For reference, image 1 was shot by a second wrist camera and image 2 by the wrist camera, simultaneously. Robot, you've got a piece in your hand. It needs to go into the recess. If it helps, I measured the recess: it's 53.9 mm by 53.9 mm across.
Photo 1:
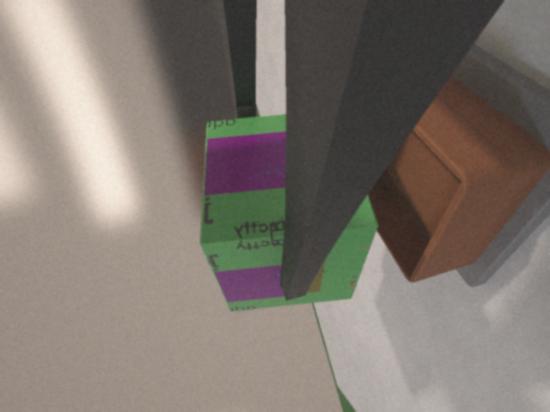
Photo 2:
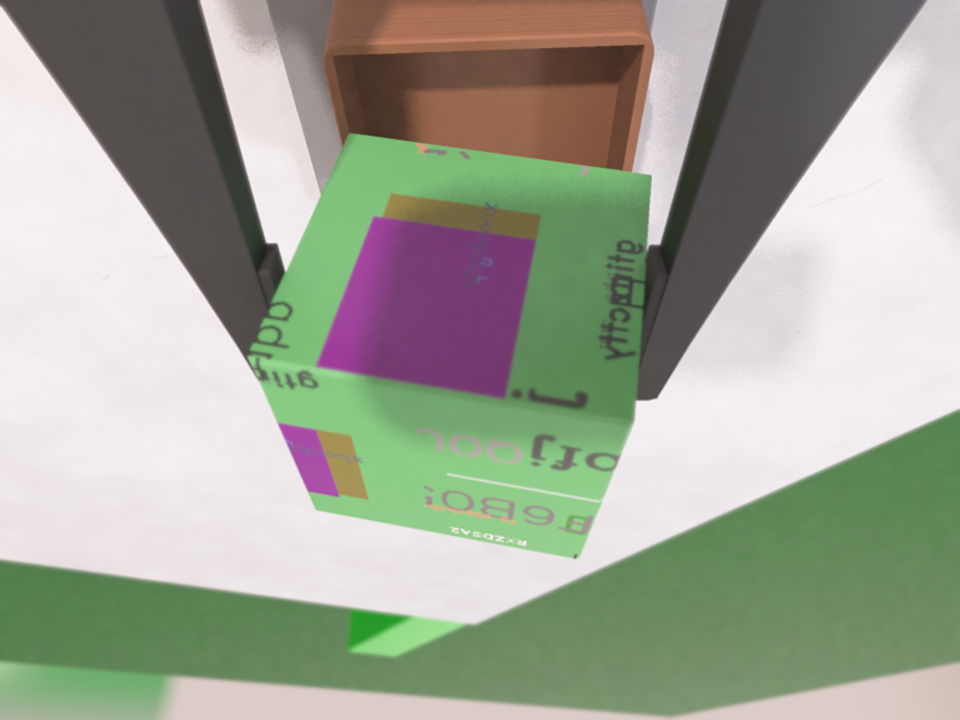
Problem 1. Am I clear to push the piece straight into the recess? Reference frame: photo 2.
Not yet. Swing the piece's rear end 11.4 degrees right, pivoting on its leading end. Roll it 2.7 degrees counterclockwise, as seen from its rear end. Move the piece 7.9 mm closer to the camera. Then push it straight in.
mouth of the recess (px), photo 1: [388, 183]
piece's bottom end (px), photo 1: [346, 207]
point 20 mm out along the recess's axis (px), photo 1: [337, 196]
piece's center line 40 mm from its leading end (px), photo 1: [242, 218]
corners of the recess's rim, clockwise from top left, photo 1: [365, 80], [461, 181], [409, 279], [349, 183]
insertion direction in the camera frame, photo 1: [0.96, -0.26, 0.13]
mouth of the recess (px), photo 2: [490, 172]
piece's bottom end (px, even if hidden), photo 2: [493, 256]
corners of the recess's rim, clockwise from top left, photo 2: [332, 55], [644, 44], [607, 258], [378, 265]
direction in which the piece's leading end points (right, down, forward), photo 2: [0.18, -0.81, 0.56]
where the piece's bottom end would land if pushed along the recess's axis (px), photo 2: [491, 201]
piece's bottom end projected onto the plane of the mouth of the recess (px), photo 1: [384, 197]
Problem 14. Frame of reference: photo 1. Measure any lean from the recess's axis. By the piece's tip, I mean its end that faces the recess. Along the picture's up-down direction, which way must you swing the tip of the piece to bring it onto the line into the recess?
Upward
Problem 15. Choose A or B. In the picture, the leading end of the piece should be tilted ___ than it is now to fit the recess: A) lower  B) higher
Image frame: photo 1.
B
